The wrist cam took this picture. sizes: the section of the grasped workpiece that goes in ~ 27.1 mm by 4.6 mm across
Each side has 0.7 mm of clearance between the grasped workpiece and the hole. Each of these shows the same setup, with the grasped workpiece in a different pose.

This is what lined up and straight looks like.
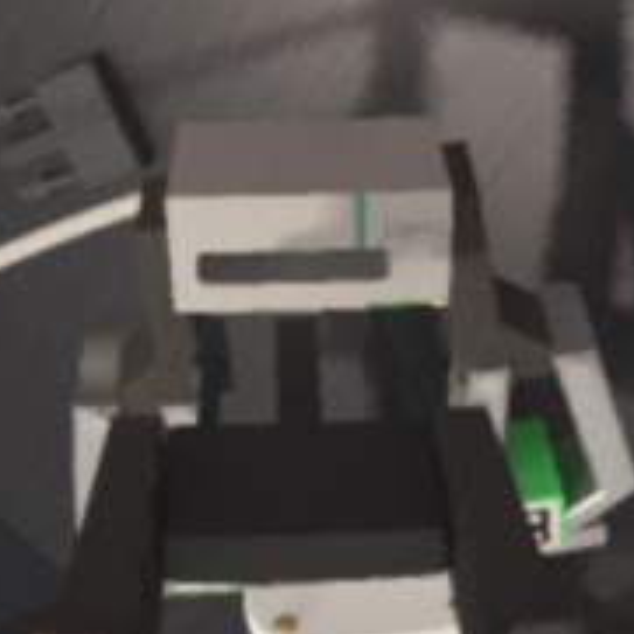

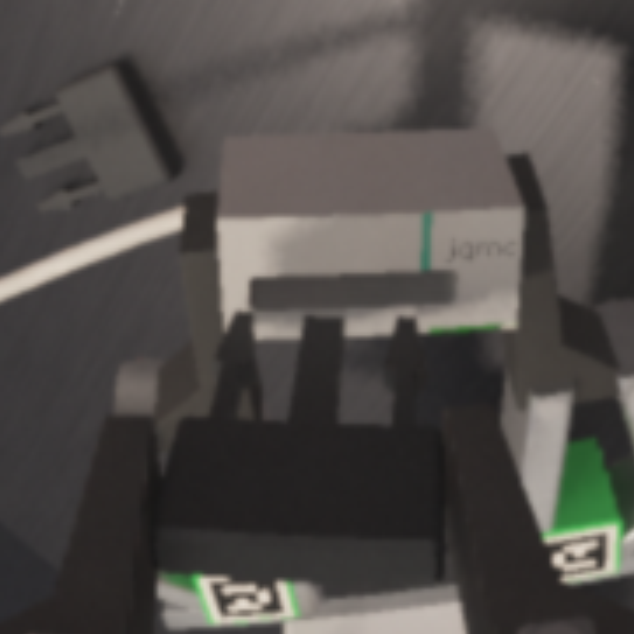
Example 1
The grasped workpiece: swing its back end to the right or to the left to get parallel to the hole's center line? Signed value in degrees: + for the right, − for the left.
7
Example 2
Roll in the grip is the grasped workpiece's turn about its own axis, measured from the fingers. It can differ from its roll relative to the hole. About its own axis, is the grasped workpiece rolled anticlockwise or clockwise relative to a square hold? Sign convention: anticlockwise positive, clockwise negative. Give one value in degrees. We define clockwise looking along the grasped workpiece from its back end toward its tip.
0
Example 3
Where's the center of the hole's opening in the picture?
[353, 291]
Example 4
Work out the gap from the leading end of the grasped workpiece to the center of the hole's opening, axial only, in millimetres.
4.0 mm

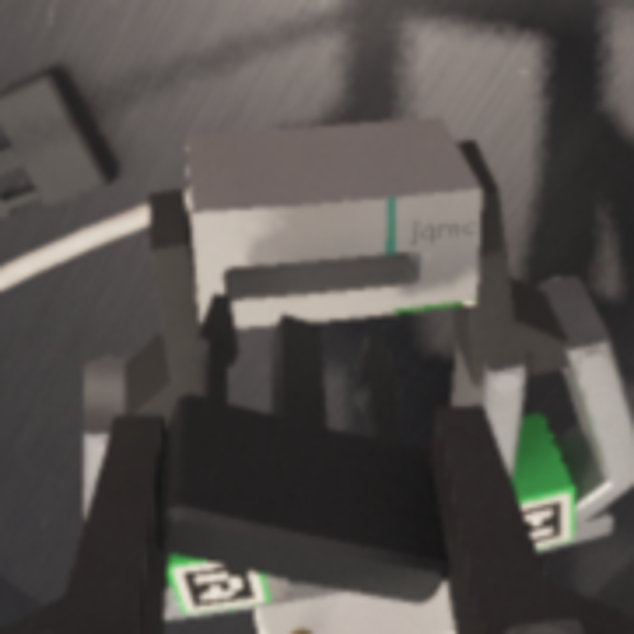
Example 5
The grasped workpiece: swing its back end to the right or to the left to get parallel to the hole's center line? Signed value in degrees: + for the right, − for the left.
6
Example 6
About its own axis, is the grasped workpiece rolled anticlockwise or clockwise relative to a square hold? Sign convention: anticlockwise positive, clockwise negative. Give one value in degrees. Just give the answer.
-20
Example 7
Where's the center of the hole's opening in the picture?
[323, 276]
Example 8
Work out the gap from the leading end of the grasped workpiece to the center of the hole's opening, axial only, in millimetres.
11.2 mm

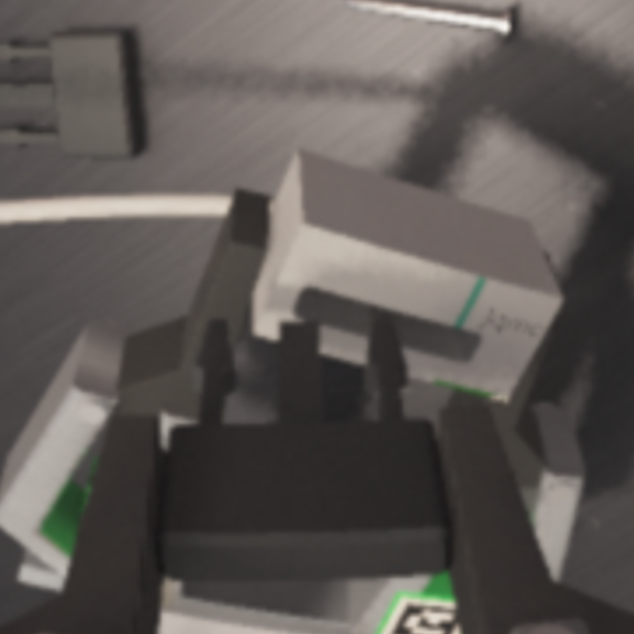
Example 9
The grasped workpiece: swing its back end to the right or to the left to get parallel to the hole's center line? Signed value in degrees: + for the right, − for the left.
1
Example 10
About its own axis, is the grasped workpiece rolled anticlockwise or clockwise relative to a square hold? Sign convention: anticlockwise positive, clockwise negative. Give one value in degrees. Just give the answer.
0
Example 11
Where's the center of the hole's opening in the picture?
[388, 326]
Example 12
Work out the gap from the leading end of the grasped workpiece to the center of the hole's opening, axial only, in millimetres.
10.2 mm

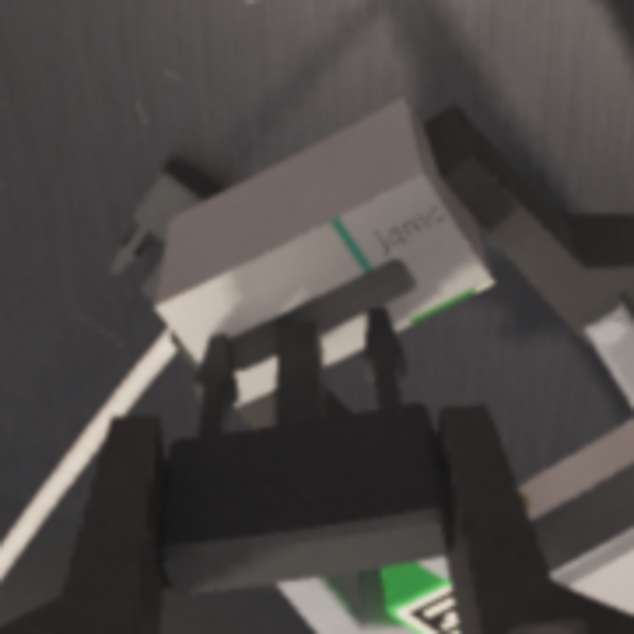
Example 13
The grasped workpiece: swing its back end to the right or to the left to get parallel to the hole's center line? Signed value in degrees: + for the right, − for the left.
0
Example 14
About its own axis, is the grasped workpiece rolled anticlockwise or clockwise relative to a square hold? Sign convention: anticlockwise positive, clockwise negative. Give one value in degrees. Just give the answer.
10
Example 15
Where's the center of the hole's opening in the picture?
[316, 317]
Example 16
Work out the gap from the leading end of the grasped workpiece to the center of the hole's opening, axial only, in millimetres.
0.5 mm

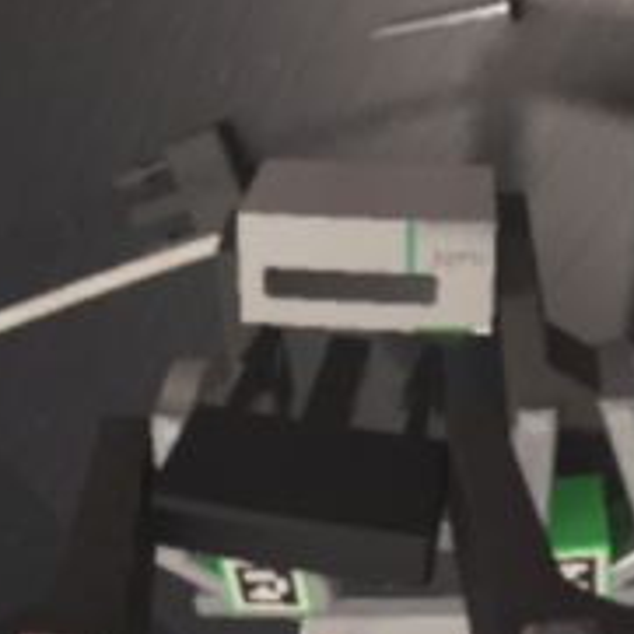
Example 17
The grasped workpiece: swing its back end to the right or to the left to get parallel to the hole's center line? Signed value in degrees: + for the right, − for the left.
3
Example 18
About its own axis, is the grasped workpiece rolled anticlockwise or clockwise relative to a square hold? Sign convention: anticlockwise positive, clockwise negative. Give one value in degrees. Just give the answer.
-4
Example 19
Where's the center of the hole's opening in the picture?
[349, 286]
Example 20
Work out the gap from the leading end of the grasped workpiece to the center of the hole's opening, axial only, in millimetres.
30.5 mm

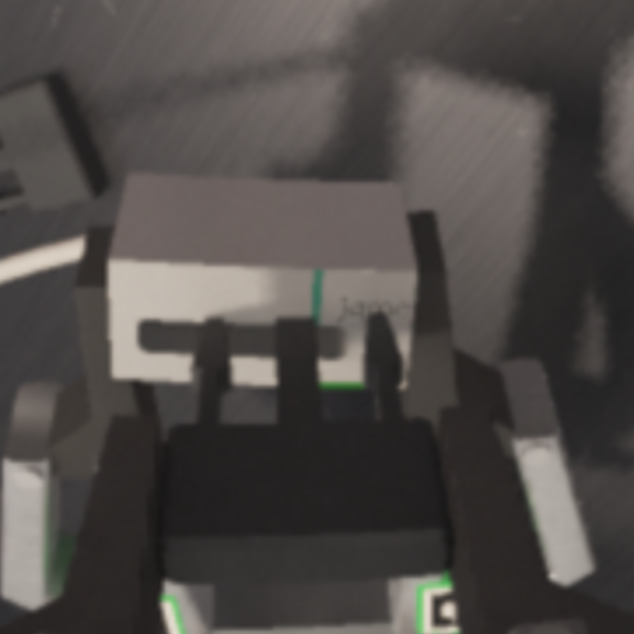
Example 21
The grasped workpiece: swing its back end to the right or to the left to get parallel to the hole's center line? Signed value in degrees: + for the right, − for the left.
0
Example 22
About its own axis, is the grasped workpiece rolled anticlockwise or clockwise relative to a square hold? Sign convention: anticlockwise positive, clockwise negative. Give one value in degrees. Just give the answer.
0
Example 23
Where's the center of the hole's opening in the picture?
[242, 340]
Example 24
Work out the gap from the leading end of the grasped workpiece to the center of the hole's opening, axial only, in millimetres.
0.5 mm

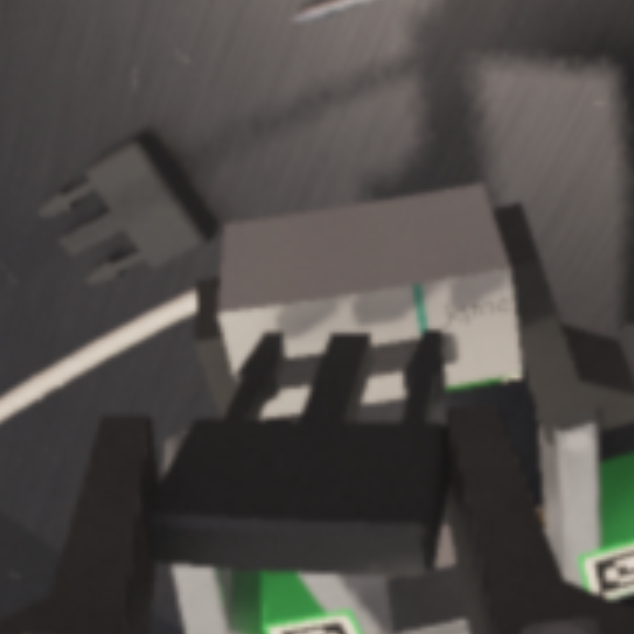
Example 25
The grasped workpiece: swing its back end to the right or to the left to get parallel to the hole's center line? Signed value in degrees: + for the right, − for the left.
12
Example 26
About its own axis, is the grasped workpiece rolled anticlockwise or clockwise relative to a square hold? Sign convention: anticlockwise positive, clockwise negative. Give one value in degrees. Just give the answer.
6
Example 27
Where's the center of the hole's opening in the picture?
[359, 363]
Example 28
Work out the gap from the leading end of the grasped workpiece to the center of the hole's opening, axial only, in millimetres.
5.4 mm
